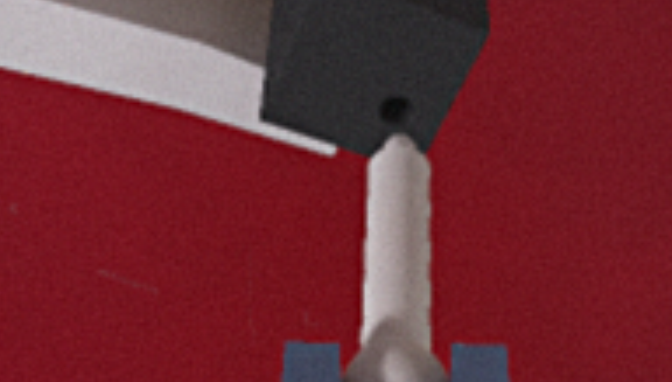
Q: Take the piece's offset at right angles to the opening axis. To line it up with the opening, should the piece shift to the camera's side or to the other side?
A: the other side
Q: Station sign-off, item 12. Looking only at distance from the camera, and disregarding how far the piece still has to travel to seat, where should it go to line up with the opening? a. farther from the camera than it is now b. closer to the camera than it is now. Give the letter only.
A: a
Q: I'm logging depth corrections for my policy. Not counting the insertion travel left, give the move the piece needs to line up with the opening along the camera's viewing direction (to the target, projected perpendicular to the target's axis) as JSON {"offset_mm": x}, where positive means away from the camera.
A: {"offset_mm": 1.6}
